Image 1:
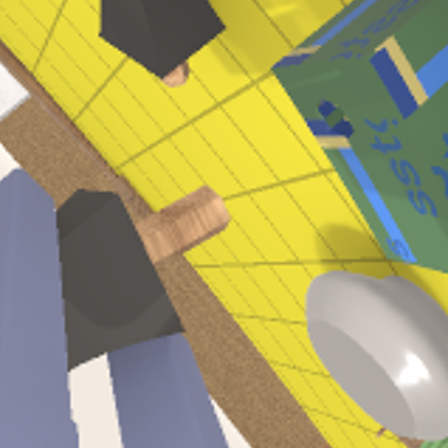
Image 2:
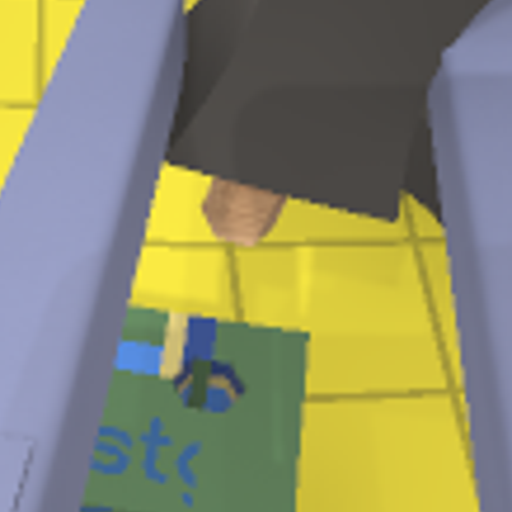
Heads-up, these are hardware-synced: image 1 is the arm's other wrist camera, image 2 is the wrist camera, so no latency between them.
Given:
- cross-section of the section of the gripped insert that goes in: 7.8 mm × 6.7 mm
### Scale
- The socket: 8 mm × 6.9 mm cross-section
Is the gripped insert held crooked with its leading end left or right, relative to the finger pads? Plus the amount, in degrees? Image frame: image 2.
17° left
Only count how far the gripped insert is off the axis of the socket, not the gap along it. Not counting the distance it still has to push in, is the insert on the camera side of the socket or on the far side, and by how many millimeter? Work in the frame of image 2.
On the far side, 5 mm.
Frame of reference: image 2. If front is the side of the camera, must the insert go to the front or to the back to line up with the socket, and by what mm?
To the front, 5 mm.
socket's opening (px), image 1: [334, 120]
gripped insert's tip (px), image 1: [216, 206]
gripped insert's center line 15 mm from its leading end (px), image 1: [135, 252]
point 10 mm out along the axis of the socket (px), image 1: [291, 157]
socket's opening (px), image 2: [209, 383]
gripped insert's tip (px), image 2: [236, 219]
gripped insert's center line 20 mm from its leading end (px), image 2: [299, 88]
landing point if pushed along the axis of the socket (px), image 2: [215, 348]
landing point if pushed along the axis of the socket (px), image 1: [317, 119]
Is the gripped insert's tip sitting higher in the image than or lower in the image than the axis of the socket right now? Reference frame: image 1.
higher
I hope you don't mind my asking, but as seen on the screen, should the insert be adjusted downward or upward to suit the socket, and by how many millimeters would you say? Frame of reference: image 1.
Downward, 2 mm
